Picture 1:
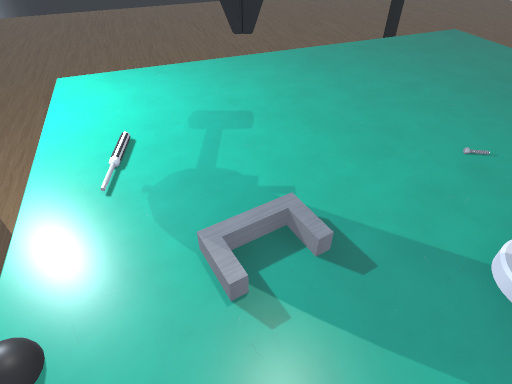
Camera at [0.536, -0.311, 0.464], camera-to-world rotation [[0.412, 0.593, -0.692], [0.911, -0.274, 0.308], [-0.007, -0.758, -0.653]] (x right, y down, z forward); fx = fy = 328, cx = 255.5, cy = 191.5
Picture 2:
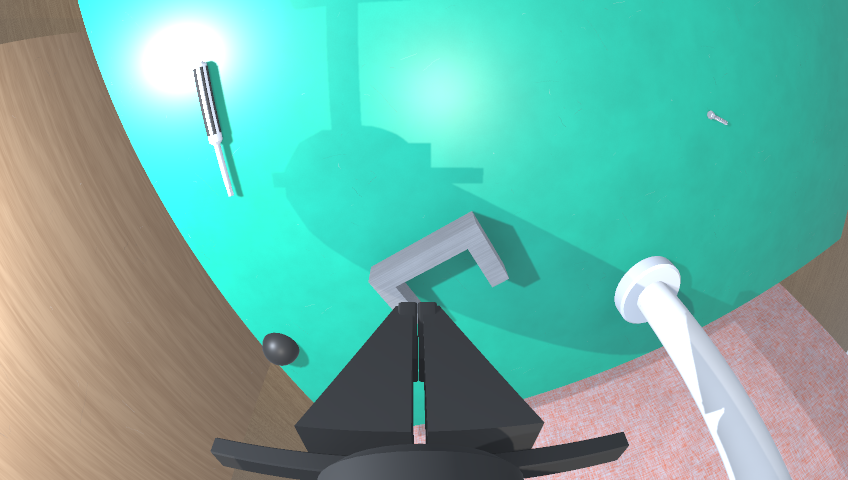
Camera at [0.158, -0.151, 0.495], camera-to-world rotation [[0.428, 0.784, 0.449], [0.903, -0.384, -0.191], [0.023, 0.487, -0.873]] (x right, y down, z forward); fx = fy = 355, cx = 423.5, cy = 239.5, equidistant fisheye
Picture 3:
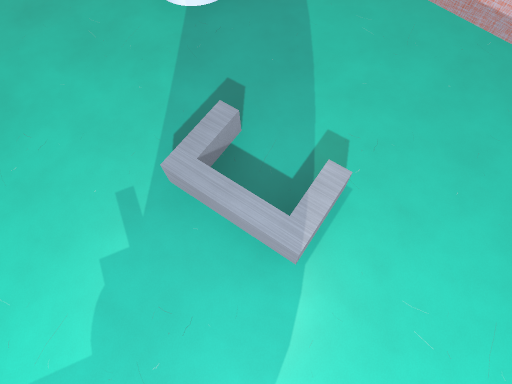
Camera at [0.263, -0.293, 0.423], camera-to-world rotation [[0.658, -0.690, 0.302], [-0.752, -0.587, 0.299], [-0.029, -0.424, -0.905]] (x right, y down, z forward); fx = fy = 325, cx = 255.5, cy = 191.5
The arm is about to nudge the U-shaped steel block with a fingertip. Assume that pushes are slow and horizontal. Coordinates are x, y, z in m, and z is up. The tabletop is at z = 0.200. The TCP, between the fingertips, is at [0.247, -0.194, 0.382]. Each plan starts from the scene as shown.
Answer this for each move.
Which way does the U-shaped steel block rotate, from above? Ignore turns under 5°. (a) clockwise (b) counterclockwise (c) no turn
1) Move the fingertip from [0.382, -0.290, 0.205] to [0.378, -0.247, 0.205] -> b
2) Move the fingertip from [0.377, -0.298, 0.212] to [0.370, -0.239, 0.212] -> b
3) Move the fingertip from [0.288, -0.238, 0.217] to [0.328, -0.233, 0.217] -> b
